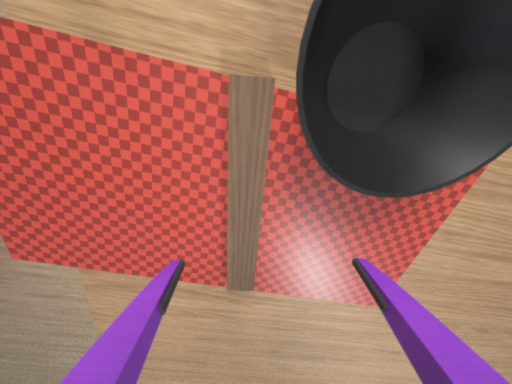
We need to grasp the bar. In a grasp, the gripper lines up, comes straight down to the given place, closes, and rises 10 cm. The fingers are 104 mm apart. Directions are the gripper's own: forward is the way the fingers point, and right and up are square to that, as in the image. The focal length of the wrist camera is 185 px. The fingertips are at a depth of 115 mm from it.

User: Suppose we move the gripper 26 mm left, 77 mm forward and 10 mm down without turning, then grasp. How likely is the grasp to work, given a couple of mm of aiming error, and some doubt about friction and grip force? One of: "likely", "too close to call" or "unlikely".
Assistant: likely

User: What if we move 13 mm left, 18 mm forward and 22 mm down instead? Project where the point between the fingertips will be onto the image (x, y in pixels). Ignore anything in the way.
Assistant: (248, 265)

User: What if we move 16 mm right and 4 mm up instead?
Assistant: (294, 256)

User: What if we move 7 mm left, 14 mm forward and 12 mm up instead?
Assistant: (258, 231)

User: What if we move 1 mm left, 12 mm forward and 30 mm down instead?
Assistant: (264, 278)
